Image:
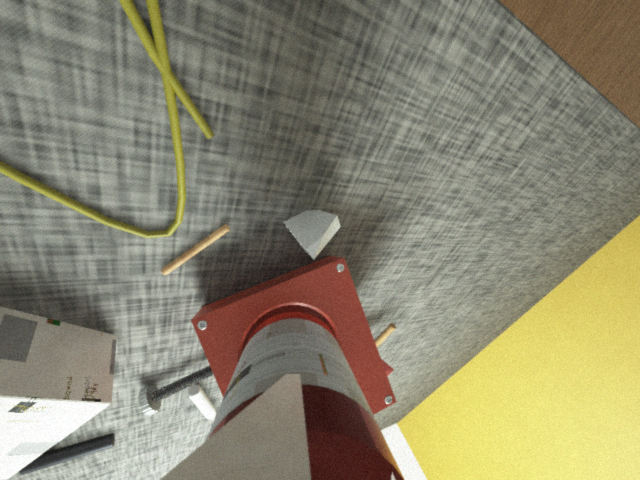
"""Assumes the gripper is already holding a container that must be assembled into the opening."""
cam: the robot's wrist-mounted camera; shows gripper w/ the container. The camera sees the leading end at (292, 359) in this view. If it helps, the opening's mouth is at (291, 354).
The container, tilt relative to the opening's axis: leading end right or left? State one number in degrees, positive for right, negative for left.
+6

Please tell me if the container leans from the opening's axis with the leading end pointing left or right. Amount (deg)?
right, 6°
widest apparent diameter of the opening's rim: 103 px
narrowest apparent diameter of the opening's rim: 93 px
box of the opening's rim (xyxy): [240, 305, 338, 403]
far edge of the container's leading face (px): (305, 401)
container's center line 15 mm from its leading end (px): (292, 369)
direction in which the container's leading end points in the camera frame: [-0.12, -0.01, 0.99]
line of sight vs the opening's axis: 22°
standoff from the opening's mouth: 8 mm
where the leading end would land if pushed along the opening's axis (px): (290, 354)
